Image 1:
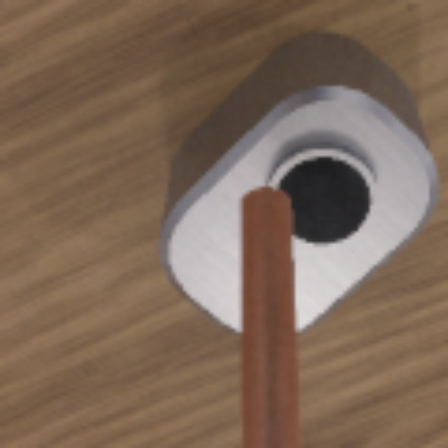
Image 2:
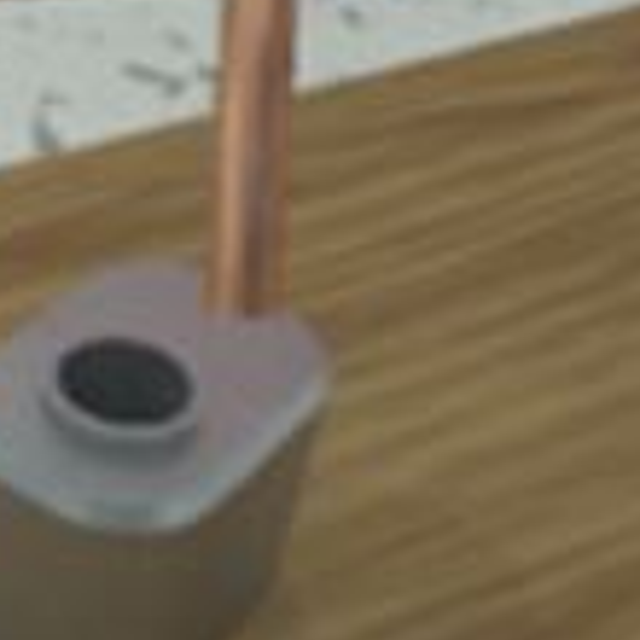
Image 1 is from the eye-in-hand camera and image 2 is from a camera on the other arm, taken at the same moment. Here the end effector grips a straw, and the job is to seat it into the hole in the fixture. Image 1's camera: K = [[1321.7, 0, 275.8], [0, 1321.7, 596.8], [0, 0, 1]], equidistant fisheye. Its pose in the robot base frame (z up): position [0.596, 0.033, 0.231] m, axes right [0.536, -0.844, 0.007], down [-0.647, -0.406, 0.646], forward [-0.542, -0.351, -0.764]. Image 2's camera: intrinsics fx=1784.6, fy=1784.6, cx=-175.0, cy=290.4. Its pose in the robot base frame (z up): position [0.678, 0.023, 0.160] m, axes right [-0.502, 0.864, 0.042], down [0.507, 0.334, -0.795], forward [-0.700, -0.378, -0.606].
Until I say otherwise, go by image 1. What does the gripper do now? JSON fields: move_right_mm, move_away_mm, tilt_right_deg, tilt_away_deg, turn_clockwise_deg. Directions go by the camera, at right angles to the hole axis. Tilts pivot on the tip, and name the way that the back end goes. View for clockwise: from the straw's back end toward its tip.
{"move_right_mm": 8.6, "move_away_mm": 6.0, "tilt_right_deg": 0, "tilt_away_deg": -24, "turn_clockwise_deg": 0}
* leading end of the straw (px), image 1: (265, 204)
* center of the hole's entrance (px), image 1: (322, 201)
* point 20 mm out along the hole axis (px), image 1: (328, 254)
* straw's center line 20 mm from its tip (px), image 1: (268, 311)
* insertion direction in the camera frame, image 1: [-0.01, -0.65, 0.76]
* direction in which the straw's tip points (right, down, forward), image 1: [-0.02, -0.90, 0.43]
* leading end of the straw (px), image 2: (241, 309)
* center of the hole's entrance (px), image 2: (124, 381)
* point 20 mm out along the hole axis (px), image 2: (152, 231)
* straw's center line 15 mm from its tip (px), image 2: (250, 163)
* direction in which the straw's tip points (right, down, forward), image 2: [-0.01, 0.97, 0.23]
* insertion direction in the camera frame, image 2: [-0.04, 0.79, 0.61]
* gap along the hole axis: 0.014 m
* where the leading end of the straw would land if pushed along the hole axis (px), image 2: (216, 416)
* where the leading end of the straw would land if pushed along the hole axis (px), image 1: (265, 168)
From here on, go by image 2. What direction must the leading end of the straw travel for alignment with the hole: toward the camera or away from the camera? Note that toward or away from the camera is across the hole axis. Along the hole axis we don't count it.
away
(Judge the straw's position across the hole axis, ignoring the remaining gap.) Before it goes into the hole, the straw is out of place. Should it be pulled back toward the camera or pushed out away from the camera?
Pushed out
